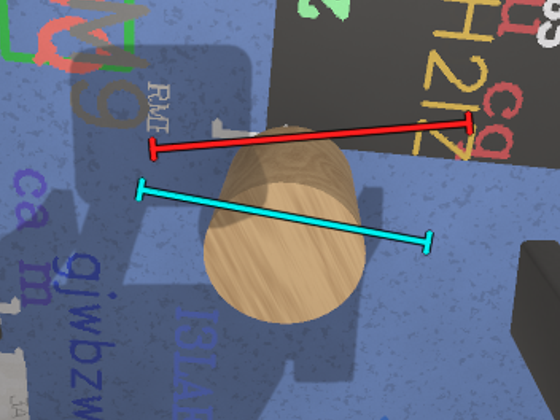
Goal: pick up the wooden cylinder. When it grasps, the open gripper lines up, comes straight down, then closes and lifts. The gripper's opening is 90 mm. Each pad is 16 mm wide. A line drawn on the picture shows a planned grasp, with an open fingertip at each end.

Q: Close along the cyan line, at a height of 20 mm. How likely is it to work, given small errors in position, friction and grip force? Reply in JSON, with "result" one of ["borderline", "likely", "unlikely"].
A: {"result": "likely"}
